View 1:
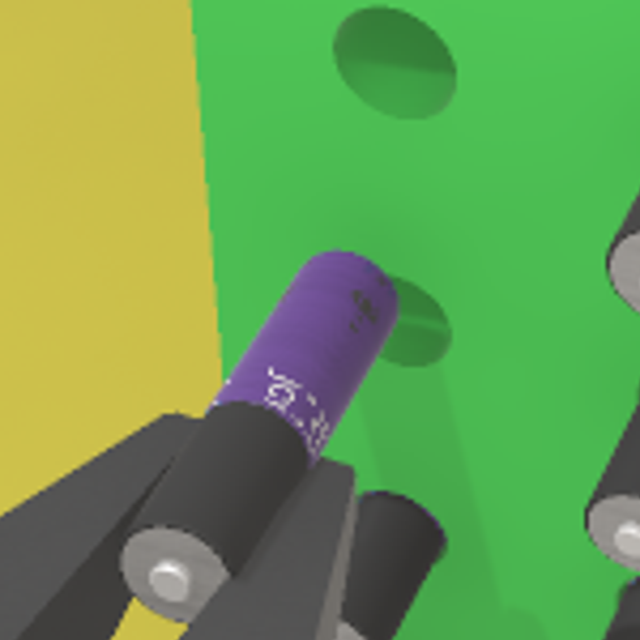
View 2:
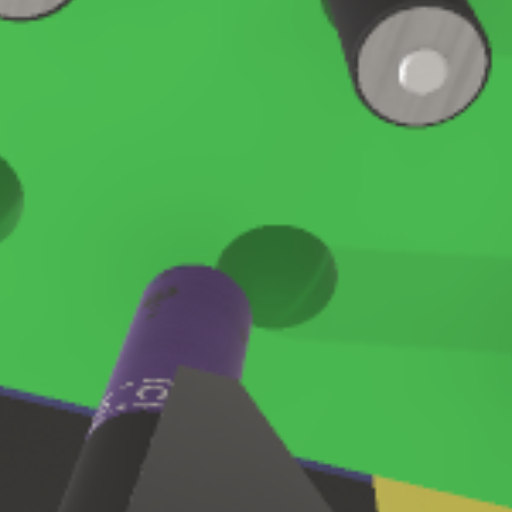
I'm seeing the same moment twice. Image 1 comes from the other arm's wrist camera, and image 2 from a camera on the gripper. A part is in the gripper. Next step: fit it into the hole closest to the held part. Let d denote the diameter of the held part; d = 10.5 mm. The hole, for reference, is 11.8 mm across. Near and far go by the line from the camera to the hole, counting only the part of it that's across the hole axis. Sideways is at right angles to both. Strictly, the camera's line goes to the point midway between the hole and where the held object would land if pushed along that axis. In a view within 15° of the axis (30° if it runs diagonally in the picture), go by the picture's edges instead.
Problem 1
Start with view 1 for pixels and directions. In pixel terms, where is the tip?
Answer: [348, 296]
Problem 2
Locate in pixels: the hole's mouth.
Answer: [396, 321]
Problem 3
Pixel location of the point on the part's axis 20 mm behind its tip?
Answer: [276, 412]
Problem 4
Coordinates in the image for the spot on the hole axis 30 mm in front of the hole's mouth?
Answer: [267, 532]
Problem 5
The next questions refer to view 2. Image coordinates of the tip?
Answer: [195, 314]
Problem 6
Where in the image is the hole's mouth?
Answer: [275, 277]
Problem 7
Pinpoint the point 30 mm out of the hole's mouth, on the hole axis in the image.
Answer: [301, 493]
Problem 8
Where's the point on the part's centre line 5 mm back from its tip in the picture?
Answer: [188, 339]
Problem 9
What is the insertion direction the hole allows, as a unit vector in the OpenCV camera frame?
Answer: [0.02, -0.43, 0.90]
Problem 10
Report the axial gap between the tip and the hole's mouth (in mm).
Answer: 5.8
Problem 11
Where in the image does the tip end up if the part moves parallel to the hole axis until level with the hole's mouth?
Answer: [195, 280]
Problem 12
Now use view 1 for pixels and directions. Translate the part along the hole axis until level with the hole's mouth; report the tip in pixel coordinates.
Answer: [372, 258]
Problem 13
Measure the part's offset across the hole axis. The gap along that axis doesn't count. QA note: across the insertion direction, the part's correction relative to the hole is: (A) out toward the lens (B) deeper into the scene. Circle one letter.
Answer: B
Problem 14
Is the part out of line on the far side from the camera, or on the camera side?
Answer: On the camera side, 5.7 mm.
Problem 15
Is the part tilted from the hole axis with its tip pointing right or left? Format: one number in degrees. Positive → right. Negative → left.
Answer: -0.6
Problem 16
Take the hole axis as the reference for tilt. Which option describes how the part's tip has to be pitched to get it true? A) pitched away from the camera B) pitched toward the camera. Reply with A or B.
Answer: B
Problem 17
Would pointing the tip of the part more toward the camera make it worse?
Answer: No
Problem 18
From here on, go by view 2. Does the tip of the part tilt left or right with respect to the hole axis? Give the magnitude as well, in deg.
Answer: 7.5° right
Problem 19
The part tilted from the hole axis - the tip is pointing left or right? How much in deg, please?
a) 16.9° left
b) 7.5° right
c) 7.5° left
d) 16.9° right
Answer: b
